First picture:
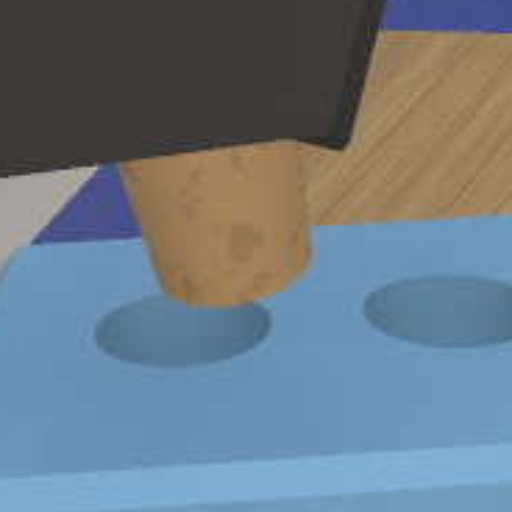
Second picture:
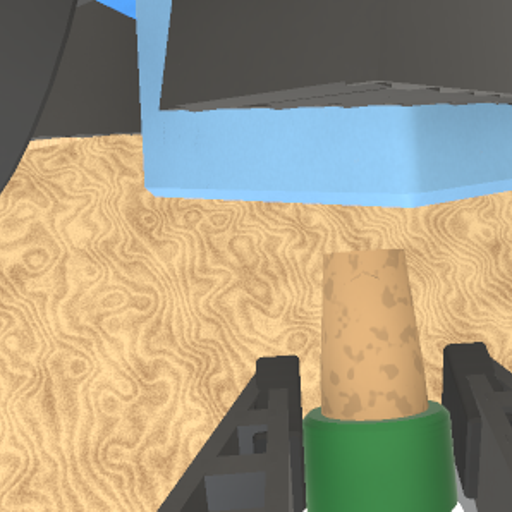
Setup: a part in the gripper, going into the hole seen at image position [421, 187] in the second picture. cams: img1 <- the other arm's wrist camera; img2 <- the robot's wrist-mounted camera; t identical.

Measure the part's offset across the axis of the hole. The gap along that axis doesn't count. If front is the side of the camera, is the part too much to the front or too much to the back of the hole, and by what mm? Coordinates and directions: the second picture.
Too much to the front, 3.9 mm.
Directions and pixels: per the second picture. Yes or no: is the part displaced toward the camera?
Yes
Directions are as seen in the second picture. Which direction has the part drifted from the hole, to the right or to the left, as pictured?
It has drifted to the left.
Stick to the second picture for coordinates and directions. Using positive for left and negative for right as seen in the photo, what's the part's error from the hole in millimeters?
+11.0 mm
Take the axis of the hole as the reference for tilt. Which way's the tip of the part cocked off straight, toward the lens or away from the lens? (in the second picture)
Away
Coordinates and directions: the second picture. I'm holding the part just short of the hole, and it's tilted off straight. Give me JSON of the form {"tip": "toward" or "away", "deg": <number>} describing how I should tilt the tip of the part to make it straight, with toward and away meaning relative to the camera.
{"tip": "toward", "deg": 11}
